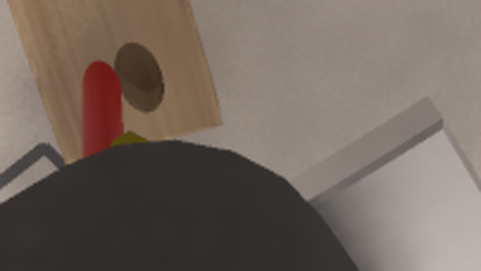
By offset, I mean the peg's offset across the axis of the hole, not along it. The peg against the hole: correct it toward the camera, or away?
toward the camera
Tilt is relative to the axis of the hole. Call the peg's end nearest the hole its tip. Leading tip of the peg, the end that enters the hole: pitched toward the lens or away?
Toward the lens
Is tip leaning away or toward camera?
toward
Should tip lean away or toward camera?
away
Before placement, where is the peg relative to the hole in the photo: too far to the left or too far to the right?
It's too far to the left.
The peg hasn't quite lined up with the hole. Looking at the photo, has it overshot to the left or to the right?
It has overshot to the left.
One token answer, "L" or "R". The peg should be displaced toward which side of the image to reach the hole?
R
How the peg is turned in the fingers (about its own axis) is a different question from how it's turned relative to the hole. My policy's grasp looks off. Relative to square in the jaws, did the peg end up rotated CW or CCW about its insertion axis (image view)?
CW
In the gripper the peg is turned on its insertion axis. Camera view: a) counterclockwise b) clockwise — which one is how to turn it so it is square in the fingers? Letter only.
a
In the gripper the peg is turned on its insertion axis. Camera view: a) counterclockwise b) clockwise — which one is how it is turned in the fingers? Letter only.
b
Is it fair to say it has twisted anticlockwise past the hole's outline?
No
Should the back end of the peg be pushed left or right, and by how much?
Left, 5°
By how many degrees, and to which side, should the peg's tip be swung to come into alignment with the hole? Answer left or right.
5 degrees, right
